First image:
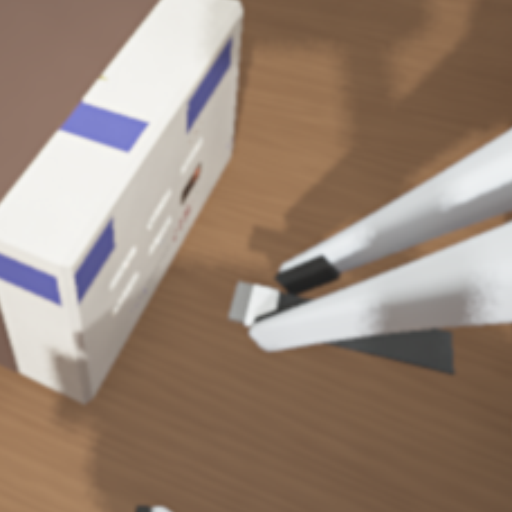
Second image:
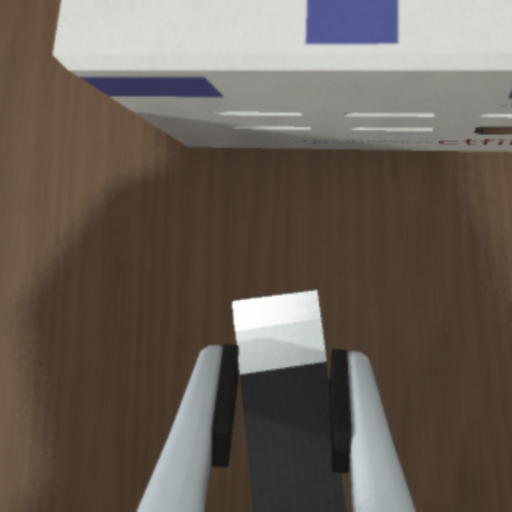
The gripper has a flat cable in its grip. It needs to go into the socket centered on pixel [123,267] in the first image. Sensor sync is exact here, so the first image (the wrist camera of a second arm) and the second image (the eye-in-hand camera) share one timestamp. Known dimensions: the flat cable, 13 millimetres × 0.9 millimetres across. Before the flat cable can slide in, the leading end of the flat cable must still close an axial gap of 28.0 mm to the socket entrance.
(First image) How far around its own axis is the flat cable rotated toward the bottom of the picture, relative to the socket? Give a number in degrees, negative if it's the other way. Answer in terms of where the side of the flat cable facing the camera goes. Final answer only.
-13
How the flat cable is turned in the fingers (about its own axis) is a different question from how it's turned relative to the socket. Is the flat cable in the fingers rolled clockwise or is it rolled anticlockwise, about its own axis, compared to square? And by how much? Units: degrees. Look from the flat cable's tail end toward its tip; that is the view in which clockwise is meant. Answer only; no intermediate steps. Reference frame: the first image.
clockwise, 4°
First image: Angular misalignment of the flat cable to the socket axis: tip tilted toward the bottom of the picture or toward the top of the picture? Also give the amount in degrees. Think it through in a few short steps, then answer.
Tip at (233, 300)
30 mm back along its center line: (362, 331)
If it were straight, that would be at (358, 350)
The difference has a component of 19.1 px toward the top of the picture
At about 4.37 px/mm, that's 19.1 / 4.37 = 4.4 mm
Its tail end leans asin(4.4 / 30) = 8° that way, so its tip points toward the bottom of the picture
Answer: down, 8°
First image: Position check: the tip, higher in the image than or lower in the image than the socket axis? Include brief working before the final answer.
Tip at (233, 300), socket at (123, 267)
Gap along the axis ≈ 28.0 mm
Pushed straight in, it lands at (130, 259)
Its miss has a component of 9.4 px toward the top of the picture
Scale that way ≈ 3.92 px/mm
Offset = 9.4 / 3.92 = 2.4 mm
Answer: higher
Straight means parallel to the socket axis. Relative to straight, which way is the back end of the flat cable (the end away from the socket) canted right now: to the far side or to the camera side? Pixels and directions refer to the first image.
Far side
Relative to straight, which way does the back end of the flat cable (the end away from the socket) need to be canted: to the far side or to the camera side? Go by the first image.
Camera side
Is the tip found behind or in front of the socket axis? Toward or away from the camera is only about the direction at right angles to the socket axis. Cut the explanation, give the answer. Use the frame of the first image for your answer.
behind
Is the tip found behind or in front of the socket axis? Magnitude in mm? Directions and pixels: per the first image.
behind, 3.6 mm
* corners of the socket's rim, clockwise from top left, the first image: (135, 245), (135, 249), (110, 289), (110, 285)
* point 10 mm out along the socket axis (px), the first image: (159, 281)
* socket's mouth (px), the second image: (258, 113)
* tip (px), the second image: (275, 296)
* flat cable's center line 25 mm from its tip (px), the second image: (296, 483)
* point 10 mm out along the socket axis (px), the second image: (254, 175)
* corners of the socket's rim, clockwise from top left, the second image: (216, 112), (298, 112), (300, 115), (218, 114)
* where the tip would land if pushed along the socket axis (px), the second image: (283, 116)
